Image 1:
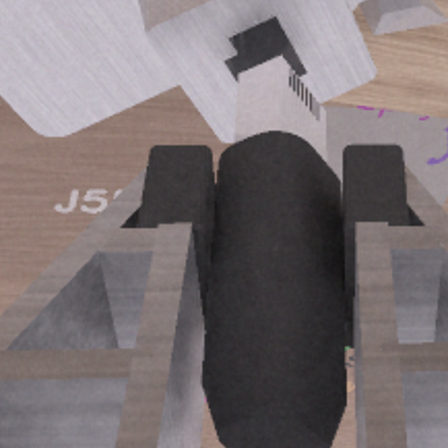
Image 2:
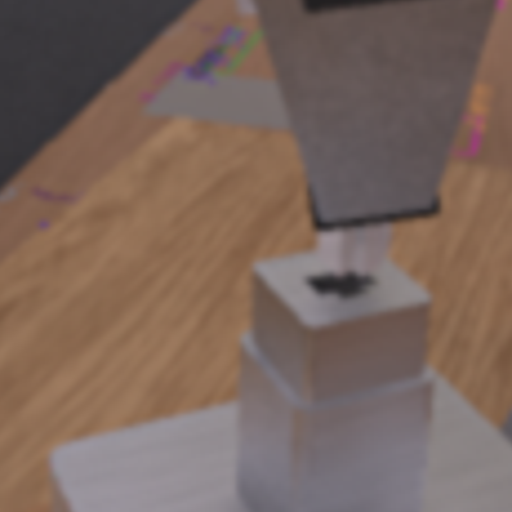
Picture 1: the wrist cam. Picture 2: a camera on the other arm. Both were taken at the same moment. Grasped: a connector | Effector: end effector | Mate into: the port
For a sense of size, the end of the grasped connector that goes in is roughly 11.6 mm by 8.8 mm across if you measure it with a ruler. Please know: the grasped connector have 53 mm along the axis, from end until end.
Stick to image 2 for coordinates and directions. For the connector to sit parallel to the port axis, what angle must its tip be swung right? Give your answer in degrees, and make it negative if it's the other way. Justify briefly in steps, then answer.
Tip at (353, 255)
10 mm back along its center line: (356, 214)
If it were straight, that would be at (356, 206)
The difference has a component of 0.6 px right
At about 5.62 px/mm, that's 0.6 / 5.62 = 0.1 mm
Its rear end leans asin(0.1 / 10) = 1° that way, so its tip points left
So: 1

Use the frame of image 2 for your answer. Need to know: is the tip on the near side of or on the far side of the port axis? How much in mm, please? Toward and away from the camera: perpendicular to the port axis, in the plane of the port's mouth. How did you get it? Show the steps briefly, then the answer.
Image 2: tip at (353, 255), port at (340, 281)
Image 1: tip at (283, 91), port at (269, 56)
Let g be the gap along the axis, d the offset away from image 2's camera, and s the offset to the right in image 2
s ≈ 2.0 mm
In image 2 it looks 4.8 mm out along the axis: 0.87 g + 0.49 d = 4.8
In image 1 it looks 0.3 mm across the axis (right is positive): 0.93 d - 0.37 s = 0.3
Solving: g = 4.9 mm, d = 1.1 mm
So: 1.1 mm to the far side

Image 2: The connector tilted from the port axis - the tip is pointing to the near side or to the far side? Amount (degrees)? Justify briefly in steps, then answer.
If it were straight, the connector would be seen about 62° from end-on
It's seen about 47° from end-on
Its rear end leans 62 - 47 = 15° to the near side, so its tip points to the far side
So: 15 deg to the far side

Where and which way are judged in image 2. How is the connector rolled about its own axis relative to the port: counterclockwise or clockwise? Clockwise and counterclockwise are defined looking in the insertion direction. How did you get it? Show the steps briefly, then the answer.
Across its tip, its midline runs from (327, 267) to (377, 243)
Matched to the port, that would run from (324, 264) to (380, 246)
So it's rolled about 10° counterclockwise
So: counterclockwise
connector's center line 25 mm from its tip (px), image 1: (279, 236)
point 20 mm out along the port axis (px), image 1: (305, 164)
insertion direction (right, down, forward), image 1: [-0.31, -0.77, 0.56]
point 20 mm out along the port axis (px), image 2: (346, 182)
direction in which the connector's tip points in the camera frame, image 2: [-0.01, 0.79, 0.61]
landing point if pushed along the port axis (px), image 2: (351, 279)
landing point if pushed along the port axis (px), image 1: (274, 66)

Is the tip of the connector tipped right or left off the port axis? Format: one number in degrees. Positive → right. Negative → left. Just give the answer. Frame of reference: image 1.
14

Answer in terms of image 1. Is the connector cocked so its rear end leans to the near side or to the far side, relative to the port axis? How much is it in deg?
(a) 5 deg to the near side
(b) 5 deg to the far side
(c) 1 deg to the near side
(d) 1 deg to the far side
a
